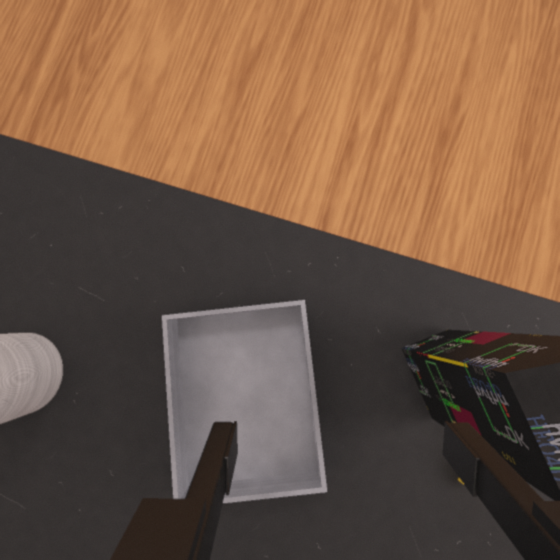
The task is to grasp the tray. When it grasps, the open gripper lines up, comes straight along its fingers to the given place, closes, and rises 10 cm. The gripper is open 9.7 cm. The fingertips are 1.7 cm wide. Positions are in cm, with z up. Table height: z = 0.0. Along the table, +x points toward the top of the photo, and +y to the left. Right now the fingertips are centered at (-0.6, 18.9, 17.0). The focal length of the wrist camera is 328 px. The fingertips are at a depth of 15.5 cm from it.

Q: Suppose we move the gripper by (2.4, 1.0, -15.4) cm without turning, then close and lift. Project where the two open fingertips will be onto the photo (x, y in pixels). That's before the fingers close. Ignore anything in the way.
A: (250, 353) and (353, 353)

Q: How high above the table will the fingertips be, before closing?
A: 1.6 cm

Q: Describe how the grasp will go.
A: It's held firmly, and lifts cleanly.
